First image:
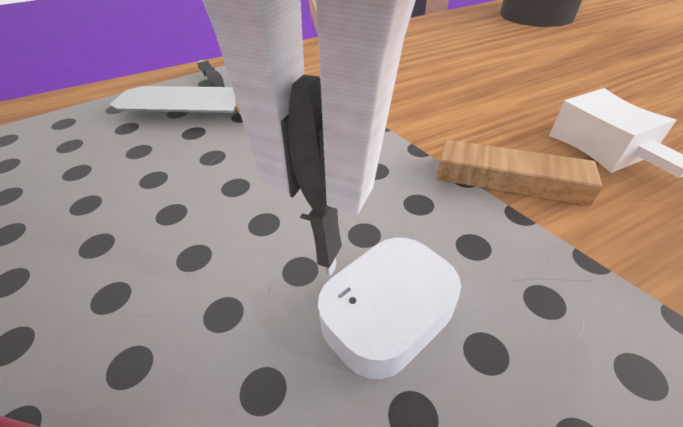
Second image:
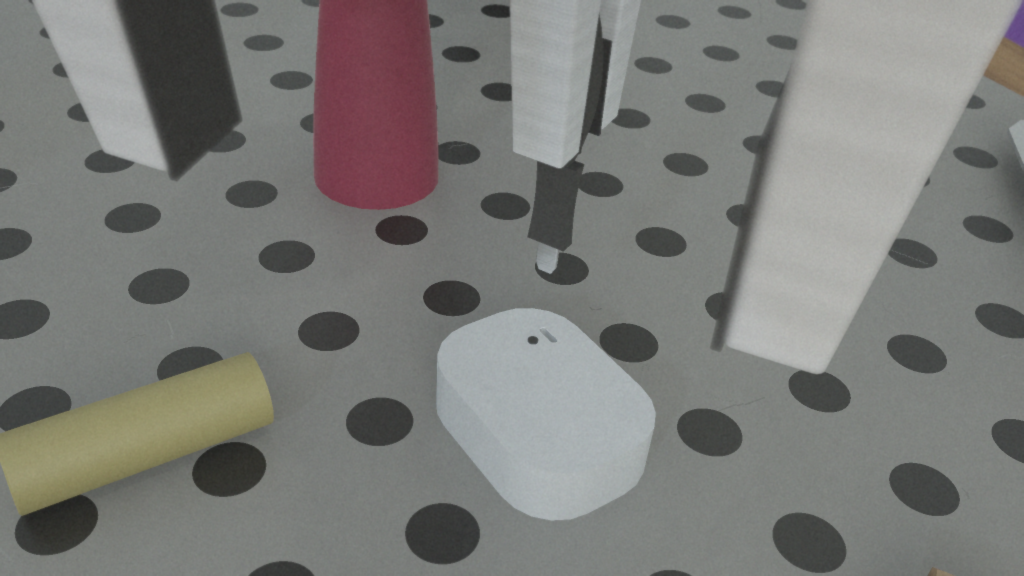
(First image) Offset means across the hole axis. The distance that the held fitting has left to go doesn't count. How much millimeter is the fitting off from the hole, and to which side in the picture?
2.8 mm to the left
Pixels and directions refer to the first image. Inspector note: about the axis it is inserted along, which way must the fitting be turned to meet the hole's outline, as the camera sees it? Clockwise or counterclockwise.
clockwise
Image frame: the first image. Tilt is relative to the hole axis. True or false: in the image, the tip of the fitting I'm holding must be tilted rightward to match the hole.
False
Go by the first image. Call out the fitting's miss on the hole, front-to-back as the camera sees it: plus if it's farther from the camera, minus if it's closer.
-1.9 mm
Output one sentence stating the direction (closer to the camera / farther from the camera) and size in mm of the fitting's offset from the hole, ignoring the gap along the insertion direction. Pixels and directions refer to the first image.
The fitting is 1.9 mm closer to the camera.
